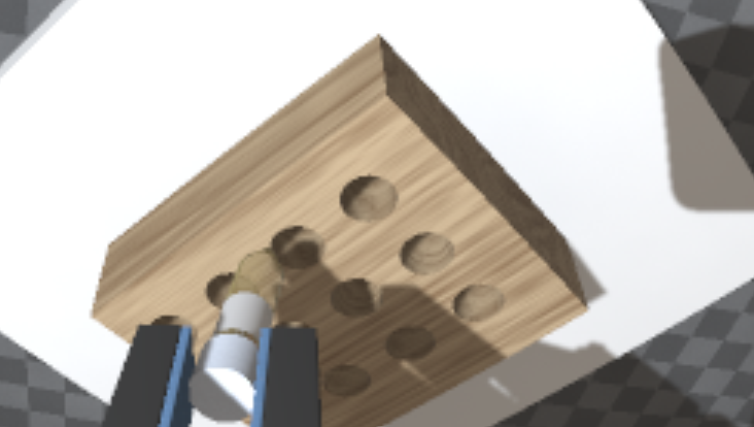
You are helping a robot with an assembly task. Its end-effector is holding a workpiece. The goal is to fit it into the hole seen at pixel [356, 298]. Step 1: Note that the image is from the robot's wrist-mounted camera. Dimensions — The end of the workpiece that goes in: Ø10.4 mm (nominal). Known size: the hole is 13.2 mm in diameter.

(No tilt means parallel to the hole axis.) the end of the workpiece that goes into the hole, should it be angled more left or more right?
left

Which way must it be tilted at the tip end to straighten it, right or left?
left

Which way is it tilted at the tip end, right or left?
right

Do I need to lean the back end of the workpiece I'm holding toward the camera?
No.

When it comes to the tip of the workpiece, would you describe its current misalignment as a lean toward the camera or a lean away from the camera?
Away

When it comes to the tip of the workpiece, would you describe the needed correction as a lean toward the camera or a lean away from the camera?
Toward

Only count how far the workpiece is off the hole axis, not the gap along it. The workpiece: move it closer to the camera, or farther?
Farther

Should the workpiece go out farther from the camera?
Yes

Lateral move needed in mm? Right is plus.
21.2 mm

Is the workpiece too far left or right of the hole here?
left
